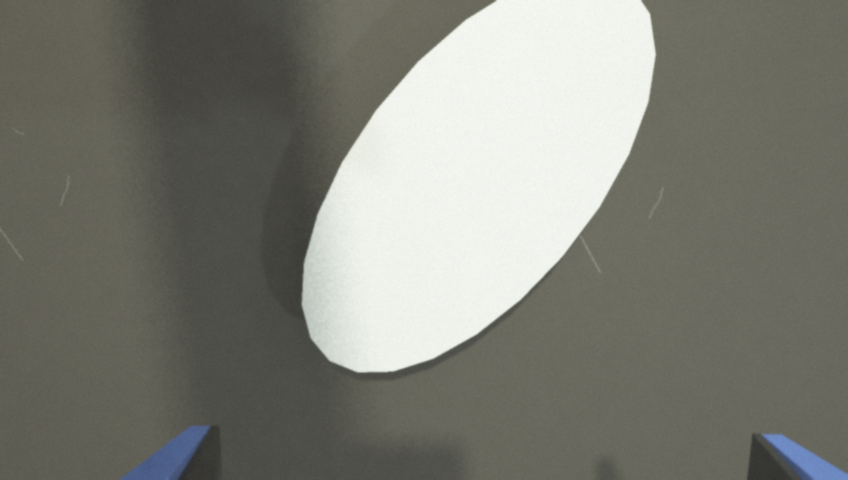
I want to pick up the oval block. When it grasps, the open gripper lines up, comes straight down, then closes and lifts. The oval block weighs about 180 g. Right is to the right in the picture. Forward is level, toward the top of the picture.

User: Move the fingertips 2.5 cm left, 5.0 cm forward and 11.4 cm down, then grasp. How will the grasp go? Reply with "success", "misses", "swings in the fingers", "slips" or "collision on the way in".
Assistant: collision on the way in

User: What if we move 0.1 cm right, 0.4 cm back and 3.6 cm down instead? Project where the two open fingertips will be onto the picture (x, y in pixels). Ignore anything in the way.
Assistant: (272, 392) and (686, 398)
